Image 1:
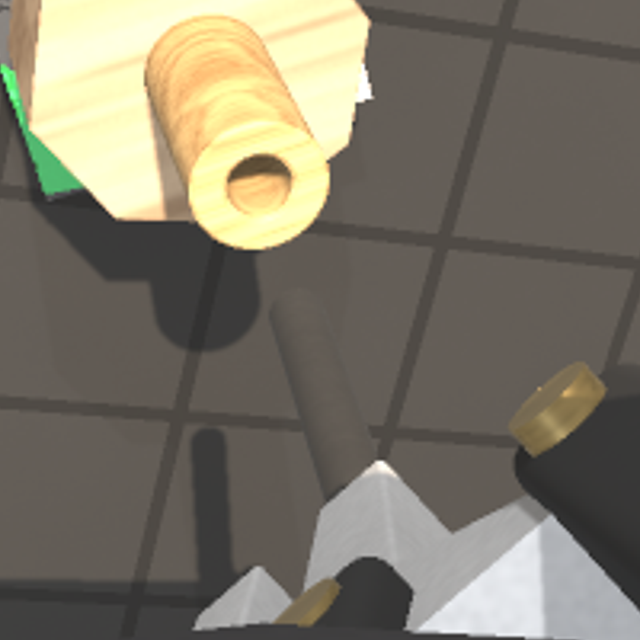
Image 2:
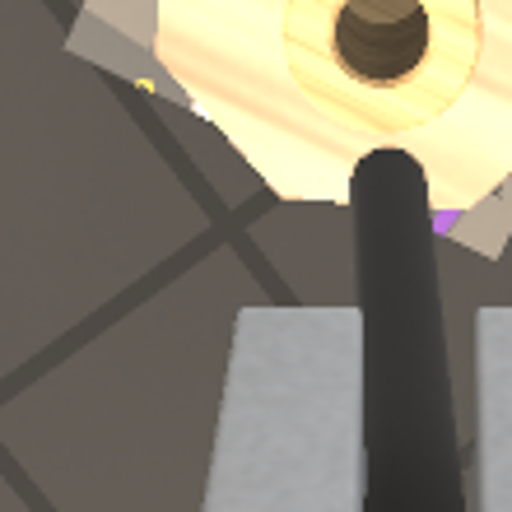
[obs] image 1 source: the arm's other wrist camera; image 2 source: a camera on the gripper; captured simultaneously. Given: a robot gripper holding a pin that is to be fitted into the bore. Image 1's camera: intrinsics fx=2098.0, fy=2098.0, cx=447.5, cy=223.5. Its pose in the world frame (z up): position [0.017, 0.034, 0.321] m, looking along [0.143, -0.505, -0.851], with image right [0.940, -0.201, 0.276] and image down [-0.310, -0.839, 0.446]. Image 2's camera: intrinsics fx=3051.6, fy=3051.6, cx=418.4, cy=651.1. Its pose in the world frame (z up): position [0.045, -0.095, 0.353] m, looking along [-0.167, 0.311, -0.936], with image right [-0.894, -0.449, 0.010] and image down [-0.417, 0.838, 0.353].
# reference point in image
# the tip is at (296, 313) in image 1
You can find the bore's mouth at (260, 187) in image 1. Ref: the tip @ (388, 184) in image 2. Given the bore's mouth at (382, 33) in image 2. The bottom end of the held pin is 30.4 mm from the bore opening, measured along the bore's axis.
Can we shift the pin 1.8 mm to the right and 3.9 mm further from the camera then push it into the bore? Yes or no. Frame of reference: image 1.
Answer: No. Swing the pin's tail end 3 degrees to the right and 4 degrees further from the camera, pivoting on its tip. Then make that move, and push it straight in.
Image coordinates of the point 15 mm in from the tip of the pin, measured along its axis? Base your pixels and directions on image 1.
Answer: (325, 399)
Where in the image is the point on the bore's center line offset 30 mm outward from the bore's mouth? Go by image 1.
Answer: (330, 337)
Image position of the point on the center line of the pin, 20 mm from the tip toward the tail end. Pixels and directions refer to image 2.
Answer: (396, 287)
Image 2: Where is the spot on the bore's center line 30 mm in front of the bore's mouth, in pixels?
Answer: (382, 114)
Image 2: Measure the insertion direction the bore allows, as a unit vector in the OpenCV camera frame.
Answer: [-0.01, -0.35, 0.94]
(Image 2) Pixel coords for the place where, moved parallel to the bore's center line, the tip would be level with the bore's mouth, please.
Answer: (388, 94)
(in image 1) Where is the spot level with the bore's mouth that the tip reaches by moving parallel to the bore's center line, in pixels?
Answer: (229, 163)
